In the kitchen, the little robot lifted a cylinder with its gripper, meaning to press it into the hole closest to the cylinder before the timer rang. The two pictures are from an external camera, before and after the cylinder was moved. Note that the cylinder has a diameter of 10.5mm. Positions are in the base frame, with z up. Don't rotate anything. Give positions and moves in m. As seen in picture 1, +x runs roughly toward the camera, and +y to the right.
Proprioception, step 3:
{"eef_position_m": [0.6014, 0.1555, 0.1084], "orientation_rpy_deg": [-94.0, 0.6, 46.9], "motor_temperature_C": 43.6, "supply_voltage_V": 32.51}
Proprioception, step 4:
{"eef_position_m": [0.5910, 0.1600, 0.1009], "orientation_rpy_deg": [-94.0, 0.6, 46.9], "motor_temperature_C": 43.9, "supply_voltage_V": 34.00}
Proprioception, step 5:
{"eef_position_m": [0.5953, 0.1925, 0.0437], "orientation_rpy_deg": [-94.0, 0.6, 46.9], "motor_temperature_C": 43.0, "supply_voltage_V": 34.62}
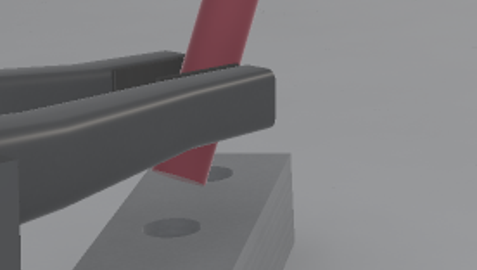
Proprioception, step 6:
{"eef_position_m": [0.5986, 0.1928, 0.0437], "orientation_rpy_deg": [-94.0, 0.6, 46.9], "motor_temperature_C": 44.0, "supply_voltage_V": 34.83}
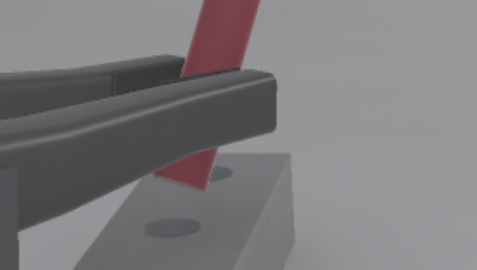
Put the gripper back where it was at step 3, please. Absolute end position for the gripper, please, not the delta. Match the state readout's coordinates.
[0.6014, 0.1555, 0.1084]
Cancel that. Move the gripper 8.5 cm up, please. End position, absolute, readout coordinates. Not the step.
[0.5986, 0.1928, 0.1287]
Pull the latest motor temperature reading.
44.0 C
